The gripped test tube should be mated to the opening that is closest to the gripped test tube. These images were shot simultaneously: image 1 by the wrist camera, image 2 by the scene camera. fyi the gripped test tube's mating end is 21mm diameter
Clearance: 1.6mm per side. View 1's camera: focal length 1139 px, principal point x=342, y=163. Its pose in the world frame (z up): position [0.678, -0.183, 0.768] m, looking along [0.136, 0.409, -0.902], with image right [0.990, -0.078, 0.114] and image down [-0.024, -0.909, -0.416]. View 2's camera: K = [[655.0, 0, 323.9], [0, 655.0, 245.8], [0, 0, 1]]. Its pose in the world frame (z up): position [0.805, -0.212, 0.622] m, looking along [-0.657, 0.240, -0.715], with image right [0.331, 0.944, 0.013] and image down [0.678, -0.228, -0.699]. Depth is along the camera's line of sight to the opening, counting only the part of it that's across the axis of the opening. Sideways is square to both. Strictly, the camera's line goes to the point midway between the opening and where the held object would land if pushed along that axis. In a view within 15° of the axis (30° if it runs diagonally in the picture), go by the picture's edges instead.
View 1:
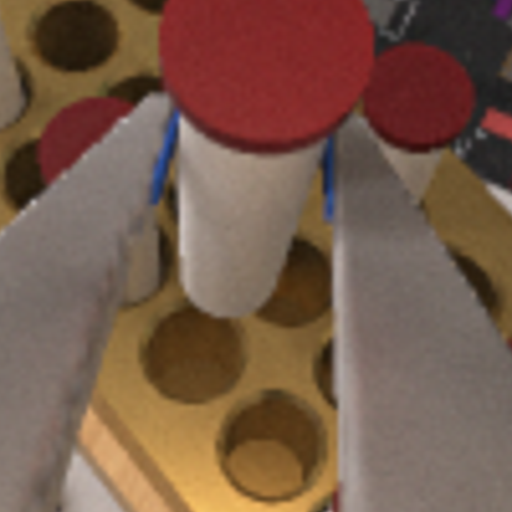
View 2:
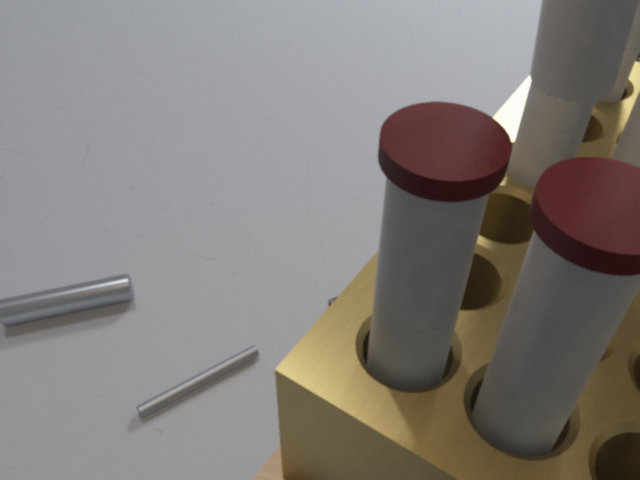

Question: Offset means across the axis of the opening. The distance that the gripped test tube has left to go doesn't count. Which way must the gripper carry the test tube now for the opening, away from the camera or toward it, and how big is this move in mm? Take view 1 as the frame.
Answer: Toward the camera, 3.1 mm.
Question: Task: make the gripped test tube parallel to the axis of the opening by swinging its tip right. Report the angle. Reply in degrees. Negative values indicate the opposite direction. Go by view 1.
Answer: 1
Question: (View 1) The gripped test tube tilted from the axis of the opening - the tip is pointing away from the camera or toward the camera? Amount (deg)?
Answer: Away, 6°
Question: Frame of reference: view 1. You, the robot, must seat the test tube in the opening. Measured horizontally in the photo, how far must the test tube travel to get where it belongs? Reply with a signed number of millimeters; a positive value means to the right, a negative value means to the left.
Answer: -7.7 mm
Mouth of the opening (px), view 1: x=194, y=349
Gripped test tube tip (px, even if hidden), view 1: x=229, y=270
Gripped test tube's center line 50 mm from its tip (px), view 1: x=239, y=208
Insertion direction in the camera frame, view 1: [-0.11, 0.42, 0.90]
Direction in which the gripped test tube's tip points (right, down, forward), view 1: [-0.13, 0.31, 0.94]
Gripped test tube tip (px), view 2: x=571, y=80
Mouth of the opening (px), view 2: x=504, y=213
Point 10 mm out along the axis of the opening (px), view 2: x=510, y=189
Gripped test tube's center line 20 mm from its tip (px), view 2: x=587, y=7
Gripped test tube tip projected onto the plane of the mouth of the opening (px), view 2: x=524, y=227
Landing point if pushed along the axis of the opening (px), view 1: x=224, y=338
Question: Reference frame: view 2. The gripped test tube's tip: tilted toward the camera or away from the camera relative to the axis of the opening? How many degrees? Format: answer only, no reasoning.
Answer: Away, 5°
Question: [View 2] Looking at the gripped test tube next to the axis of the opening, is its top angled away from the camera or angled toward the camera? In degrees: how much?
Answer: Toward, 5°
